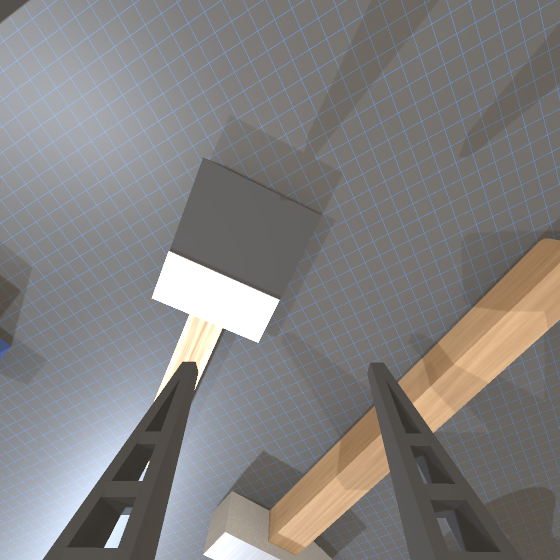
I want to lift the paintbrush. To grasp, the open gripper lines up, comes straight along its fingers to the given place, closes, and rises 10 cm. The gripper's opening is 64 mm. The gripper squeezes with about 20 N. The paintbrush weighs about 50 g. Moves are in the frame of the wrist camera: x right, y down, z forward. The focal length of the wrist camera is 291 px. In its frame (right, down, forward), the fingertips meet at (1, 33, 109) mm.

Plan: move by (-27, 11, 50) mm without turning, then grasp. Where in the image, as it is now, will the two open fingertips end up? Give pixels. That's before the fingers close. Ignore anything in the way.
(173, 359) and (291, 359)

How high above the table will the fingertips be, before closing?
9 mm

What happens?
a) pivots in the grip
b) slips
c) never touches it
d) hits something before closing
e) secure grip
d

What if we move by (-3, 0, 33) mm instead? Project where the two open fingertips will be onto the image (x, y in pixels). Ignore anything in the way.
(209, 346) and (341, 347)
